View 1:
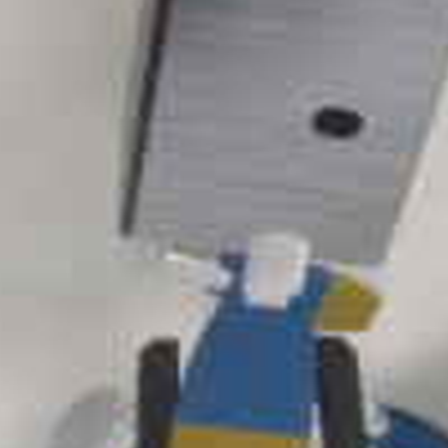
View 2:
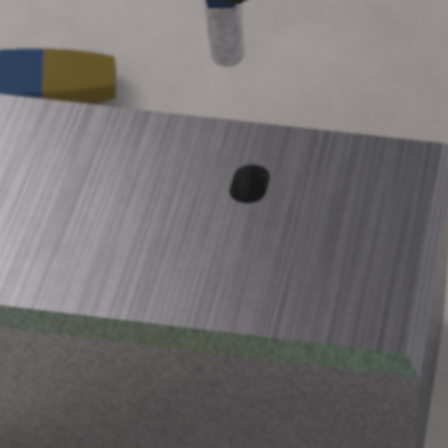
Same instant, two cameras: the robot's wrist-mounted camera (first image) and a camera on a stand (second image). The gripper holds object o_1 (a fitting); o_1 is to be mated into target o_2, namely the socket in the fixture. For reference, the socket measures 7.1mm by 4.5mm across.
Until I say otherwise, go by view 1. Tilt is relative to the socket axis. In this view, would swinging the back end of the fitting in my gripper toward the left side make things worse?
Yes

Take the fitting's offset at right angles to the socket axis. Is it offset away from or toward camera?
Toward

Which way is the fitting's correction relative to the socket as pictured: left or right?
Right

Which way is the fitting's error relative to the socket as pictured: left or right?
Left

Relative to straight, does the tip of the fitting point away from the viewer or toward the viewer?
away

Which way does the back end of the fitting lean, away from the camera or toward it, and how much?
Toward the camera, 4 degrees.

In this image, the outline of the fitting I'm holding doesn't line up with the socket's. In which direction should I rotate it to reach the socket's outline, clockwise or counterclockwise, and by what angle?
Clockwise, 11°.
